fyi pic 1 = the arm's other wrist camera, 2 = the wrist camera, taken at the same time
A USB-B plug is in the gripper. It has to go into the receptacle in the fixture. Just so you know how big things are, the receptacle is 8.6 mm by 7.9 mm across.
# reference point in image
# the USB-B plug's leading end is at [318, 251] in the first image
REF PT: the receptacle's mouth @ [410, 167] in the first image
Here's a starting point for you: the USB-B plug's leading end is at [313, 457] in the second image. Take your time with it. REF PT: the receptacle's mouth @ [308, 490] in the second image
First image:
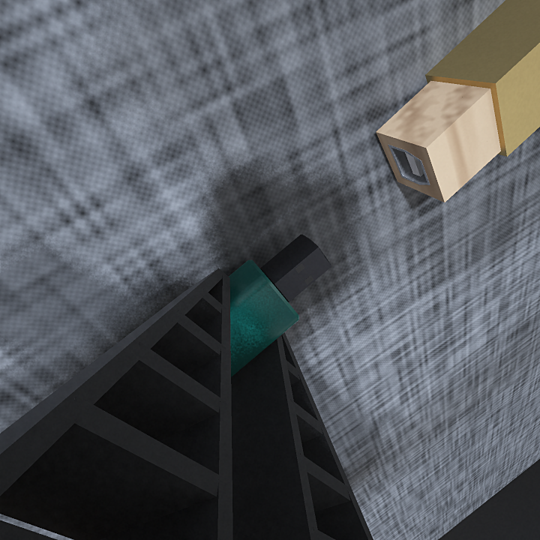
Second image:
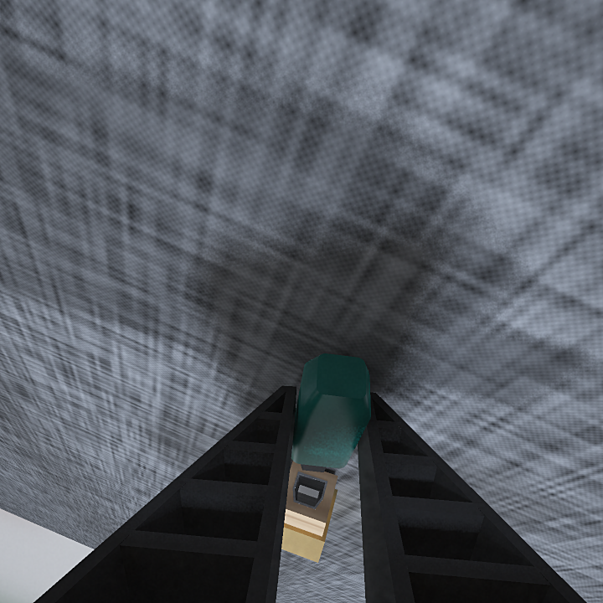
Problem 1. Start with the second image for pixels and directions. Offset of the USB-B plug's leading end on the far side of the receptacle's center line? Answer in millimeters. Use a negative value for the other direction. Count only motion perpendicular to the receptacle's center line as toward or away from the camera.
0.0
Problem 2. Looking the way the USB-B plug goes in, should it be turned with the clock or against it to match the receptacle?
With it
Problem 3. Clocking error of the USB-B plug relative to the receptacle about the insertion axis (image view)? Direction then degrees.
CCW 13 deg
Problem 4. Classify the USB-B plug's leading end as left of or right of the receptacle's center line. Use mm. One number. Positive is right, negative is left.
0.1
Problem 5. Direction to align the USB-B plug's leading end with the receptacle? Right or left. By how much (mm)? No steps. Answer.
0.1 mm left
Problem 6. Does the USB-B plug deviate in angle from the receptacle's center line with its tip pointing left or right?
left
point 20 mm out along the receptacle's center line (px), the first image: [340, 231]
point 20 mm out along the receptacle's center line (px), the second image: [312, 466]
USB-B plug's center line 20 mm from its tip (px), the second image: [324, 425]
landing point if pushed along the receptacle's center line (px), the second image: [308, 490]
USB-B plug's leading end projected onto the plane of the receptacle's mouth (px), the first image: [409, 166]
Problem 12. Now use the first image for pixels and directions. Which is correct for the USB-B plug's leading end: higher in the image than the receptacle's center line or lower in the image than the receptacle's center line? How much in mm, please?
0.1 mm higher
